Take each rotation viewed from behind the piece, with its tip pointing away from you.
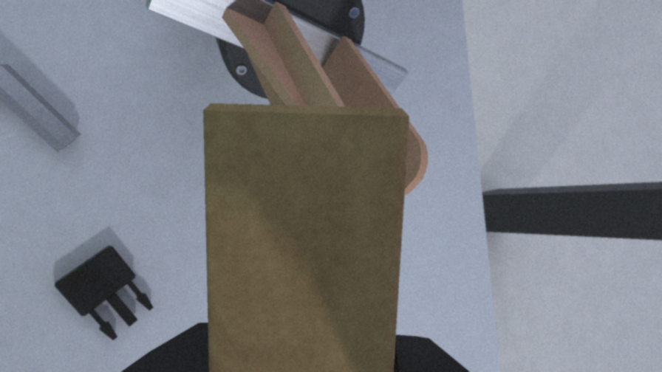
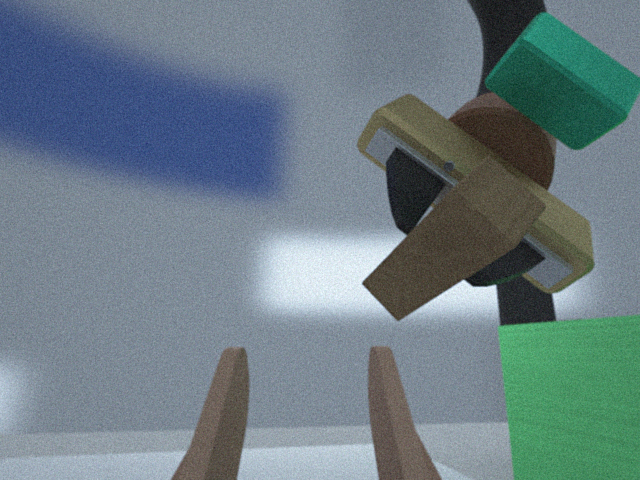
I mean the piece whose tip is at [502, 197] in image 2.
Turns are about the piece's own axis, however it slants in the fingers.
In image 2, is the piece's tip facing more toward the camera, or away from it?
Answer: toward
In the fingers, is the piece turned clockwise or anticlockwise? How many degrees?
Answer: 7° anticlockwise
